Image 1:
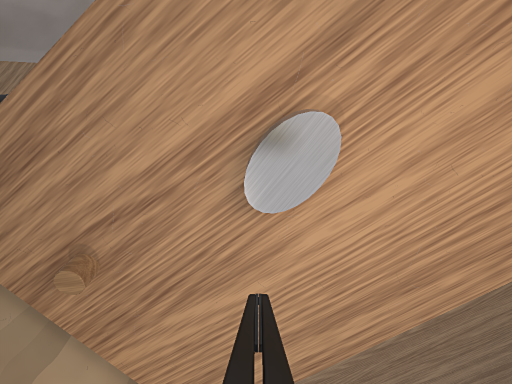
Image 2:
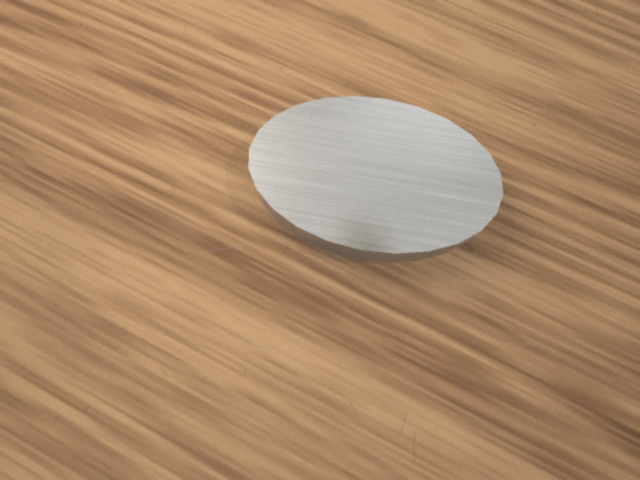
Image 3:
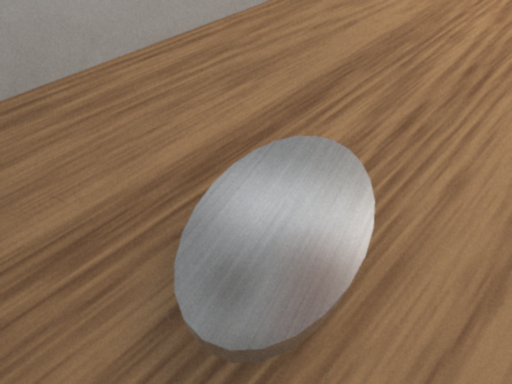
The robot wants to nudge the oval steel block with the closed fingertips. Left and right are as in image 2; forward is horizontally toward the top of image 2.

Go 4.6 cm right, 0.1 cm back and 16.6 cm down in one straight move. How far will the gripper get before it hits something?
All the way
